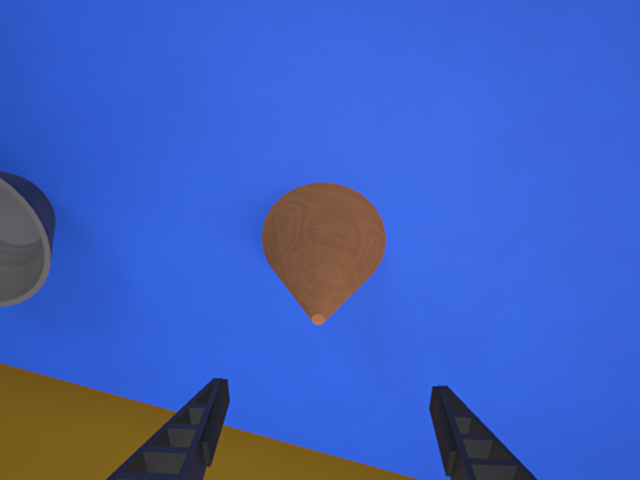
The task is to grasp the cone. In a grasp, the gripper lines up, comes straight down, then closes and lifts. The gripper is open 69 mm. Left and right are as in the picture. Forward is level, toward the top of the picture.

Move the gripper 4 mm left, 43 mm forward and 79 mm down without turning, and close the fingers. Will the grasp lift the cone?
No.
